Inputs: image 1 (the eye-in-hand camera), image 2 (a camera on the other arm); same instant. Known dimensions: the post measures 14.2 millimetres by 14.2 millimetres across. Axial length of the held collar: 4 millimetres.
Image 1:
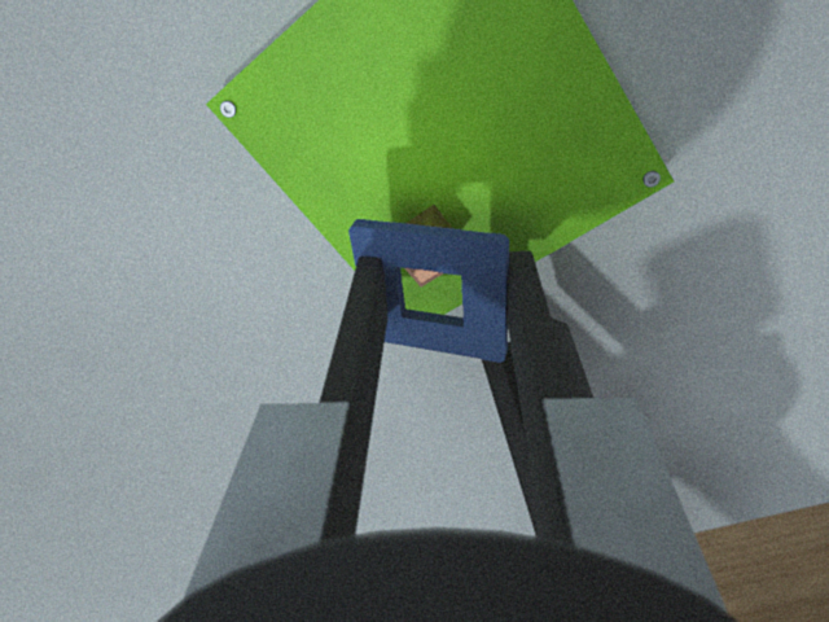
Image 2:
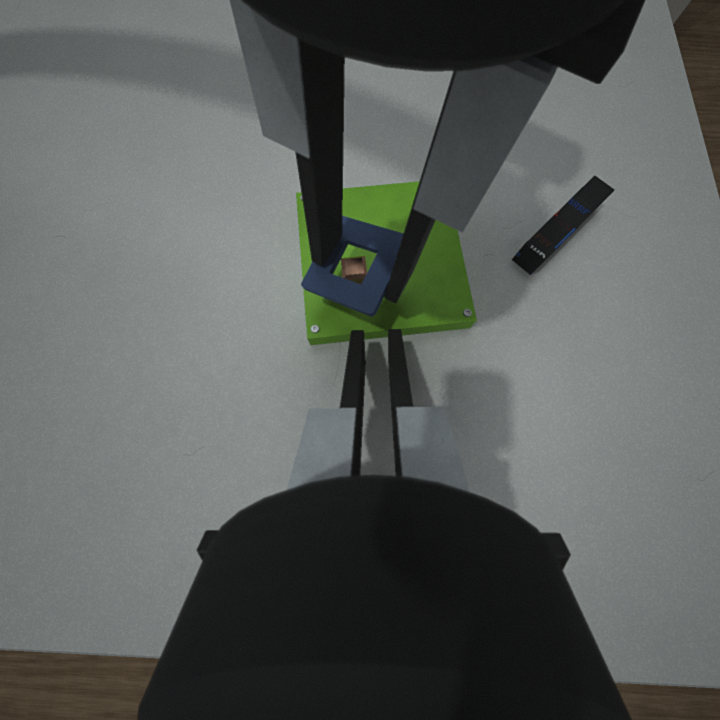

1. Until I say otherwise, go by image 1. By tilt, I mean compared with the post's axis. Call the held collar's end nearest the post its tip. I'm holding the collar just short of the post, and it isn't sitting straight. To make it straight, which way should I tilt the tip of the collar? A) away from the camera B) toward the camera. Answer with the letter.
A

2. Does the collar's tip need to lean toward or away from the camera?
It needs to lean away from the camera.

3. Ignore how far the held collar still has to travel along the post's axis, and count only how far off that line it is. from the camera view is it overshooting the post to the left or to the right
to the right

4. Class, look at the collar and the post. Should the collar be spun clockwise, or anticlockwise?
anticlockwise

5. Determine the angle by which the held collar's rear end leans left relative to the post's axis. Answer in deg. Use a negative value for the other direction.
12

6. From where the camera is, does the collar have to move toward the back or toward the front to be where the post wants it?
front
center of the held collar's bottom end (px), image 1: (433, 288)
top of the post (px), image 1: (424, 263)
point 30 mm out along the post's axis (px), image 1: (416, 316)
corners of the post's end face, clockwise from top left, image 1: (401, 259), (428, 242), (447, 267), (421, 283)
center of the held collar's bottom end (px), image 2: (355, 265)
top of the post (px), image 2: (354, 266)
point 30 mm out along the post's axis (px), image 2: (353, 232)
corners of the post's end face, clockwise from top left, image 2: (344, 258), (362, 257), (364, 273), (346, 275)
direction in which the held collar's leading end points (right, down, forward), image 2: [0.28, 0.21, 0.94]
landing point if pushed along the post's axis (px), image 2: (355, 273)
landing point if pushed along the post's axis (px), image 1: (435, 274)

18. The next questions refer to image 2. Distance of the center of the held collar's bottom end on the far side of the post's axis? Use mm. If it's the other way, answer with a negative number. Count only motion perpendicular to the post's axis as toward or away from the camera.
-5.0

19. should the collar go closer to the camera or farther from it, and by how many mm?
farther from the camera, 5.0 mm

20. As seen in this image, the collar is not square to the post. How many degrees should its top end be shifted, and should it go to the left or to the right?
16 degrees, to the right

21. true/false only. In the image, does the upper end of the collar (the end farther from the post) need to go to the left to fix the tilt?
false
